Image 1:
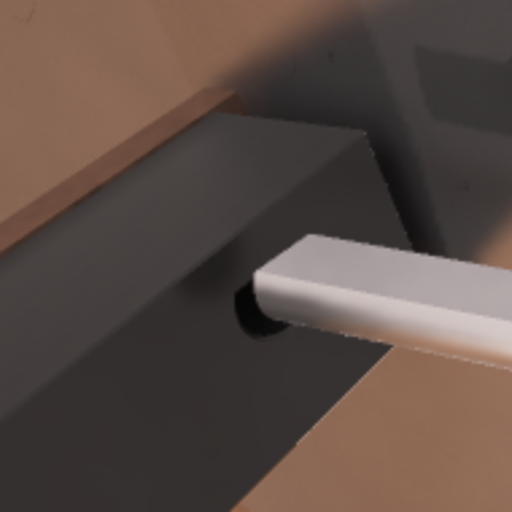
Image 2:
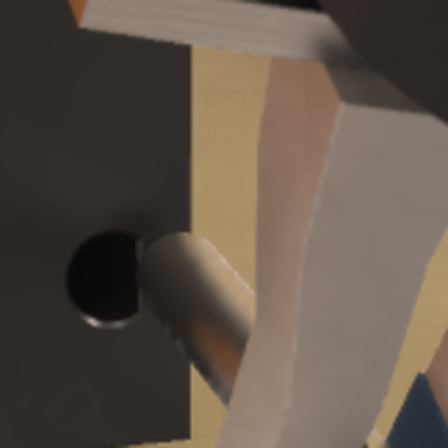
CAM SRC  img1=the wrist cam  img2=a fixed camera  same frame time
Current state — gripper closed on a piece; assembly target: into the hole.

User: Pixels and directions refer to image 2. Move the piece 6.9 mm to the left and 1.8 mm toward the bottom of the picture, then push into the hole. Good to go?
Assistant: Not yet. Swing the piece's tail end 5 degrees to the right and 4 degrees toward the top of the picture, pivoting on its tip. Twist it 8 degrees anticlockwise, as seen from its tail end. Then make that move, and push it straight in.
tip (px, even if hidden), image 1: (286, 274)
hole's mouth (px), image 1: (276, 292)
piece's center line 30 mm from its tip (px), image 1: (471, 310)
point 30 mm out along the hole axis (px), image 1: (436, 325)
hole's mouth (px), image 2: (113, 279)
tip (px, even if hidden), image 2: (179, 274)
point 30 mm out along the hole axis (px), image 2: (189, 338)
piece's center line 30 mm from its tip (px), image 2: (243, 351)
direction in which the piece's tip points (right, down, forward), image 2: [-0.43, -0.47, 0.77]
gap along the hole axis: 8.0 mm
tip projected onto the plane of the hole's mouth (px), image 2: (159, 259)
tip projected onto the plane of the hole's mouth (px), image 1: (245, 265)

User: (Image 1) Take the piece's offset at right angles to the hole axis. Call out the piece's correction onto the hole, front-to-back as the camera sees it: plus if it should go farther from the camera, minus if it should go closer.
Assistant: +6.6 mm

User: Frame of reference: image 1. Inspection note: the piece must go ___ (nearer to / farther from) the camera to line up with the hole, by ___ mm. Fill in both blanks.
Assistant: Farther from, 6.6 mm
